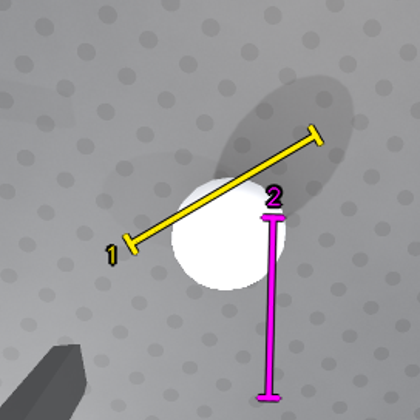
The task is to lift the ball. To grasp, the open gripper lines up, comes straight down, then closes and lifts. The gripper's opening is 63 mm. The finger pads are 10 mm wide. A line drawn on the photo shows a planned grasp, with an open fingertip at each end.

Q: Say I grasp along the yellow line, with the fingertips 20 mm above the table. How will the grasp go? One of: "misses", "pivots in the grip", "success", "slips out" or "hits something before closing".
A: slips out
